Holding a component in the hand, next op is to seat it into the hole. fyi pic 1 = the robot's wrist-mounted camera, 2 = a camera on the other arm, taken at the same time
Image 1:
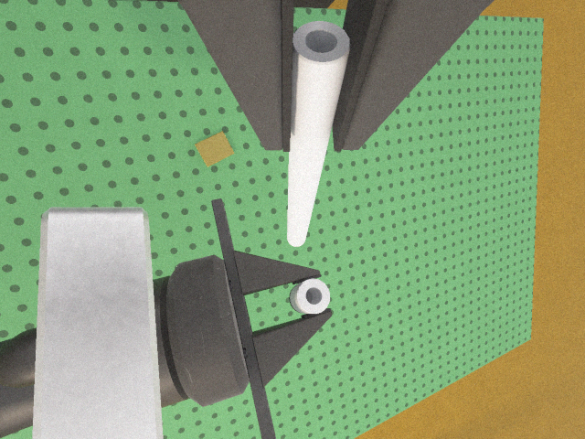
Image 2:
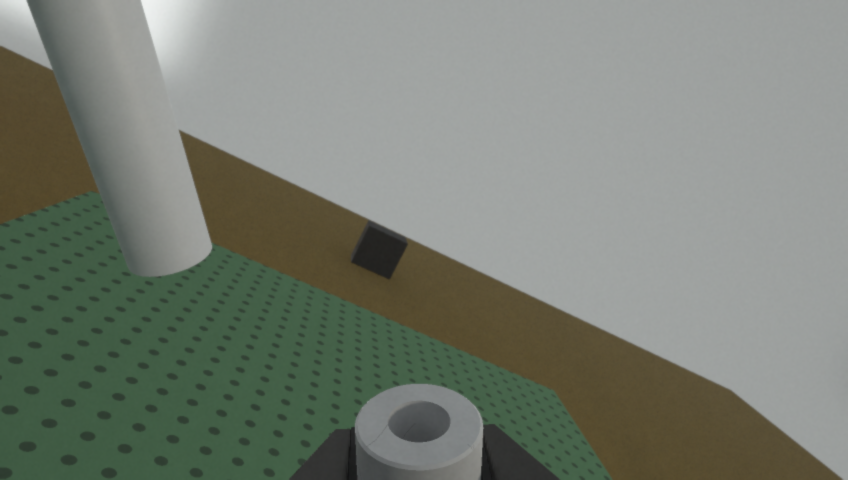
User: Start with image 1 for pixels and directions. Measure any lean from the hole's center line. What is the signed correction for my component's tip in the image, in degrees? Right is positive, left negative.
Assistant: -8°
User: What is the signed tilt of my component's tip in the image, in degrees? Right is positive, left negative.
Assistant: 8°
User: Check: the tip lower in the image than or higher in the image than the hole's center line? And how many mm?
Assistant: higher, 24 mm
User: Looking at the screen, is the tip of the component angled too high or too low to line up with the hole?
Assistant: Too low
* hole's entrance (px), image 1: [313, 295]
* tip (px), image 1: [296, 237]
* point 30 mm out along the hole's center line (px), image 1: [330, 292]
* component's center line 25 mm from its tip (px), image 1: [298, 218]
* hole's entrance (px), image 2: [419, 420]
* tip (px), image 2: [170, 255]
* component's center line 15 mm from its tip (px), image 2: [124, 114]
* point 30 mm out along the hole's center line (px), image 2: [419, 217]
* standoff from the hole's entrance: 29 mm
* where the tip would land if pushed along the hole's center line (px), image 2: [208, 471]
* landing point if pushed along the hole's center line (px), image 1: [286, 250]
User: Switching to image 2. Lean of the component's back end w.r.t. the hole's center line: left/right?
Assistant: left
